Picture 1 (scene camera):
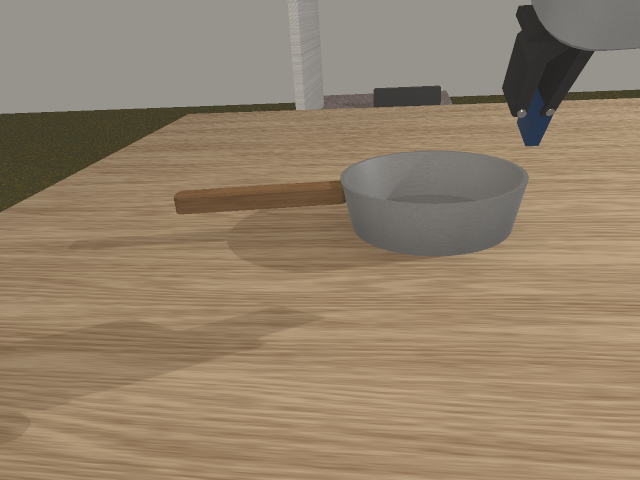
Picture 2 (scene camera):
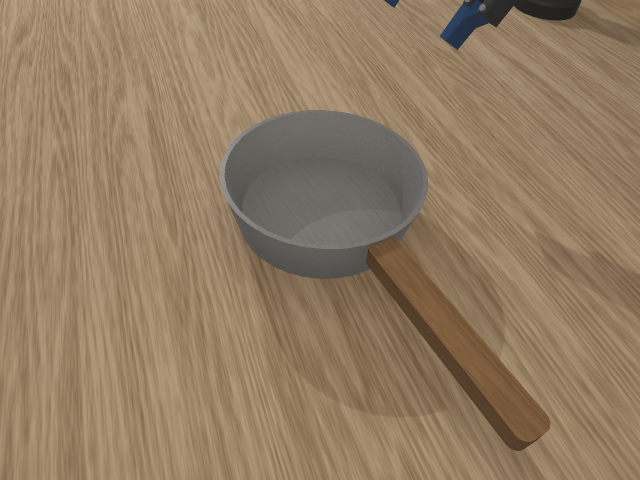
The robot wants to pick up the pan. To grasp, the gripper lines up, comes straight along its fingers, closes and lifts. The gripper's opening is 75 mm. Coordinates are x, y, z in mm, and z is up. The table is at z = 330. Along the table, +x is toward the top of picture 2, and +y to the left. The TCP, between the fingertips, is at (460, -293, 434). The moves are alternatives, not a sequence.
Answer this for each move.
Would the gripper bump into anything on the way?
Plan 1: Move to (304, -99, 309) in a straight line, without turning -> Yes.
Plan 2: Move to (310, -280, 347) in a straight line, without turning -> Yes.
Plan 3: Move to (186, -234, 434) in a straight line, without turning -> No.
